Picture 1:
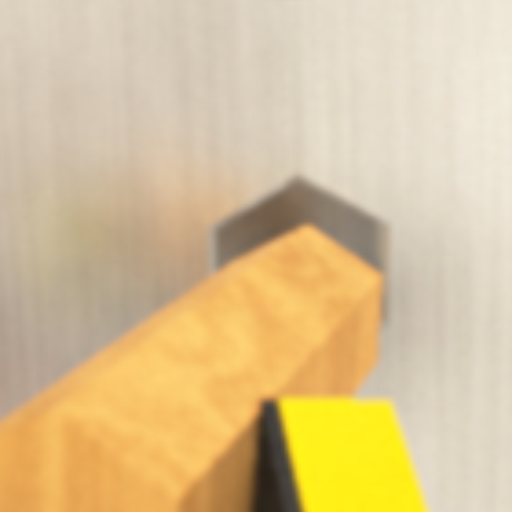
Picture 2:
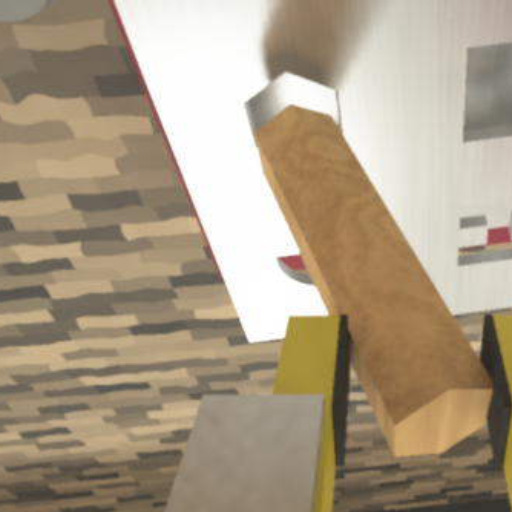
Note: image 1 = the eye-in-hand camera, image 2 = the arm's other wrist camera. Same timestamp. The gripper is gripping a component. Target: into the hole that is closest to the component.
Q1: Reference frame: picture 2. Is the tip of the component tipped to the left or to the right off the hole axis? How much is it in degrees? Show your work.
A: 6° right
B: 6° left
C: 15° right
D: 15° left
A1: Tip at (295, 143)
50 mm back along its center line: (357, 260)
If it were straight, that would be at (305, 275)
The difference has a component of 52.9 px to the right
At about 4.04 px/mm, that's 52.9 / 4.04 = 13.1 mm
Its rear end leans asin(13.1 / 50) = 15° that way, so its tip points to the left
=> D
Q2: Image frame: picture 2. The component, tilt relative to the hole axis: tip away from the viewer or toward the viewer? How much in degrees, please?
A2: Away, 3°
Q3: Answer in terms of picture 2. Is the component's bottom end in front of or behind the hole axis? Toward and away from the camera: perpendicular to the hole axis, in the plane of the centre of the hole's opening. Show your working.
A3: Tip at (295, 143), hole at (295, 120)
Gap along the axis ≈ 14.7 mm
Pushed straight in, it lands at (293, 112)
Its miss has a component of 8.1 px toward the viewer
Scale that way ≈ 2.86 px/mm
Offset = 8.1 / 2.86 = 2.8 mm
=> In front
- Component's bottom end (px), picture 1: (304, 312)
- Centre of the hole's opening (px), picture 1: (299, 276)
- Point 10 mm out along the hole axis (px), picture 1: (303, 287)
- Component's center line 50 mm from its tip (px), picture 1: (212, 400)
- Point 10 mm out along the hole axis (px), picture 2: (296, 141)
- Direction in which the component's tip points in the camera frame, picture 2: [-0.38, -0.75, 0.54]
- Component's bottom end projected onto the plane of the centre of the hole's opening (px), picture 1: (299, 294)
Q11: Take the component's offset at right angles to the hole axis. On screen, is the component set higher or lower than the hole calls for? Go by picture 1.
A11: lower
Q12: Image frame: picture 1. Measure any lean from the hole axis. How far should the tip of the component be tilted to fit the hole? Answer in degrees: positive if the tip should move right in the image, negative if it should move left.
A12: -15°
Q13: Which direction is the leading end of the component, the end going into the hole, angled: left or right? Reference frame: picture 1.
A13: right
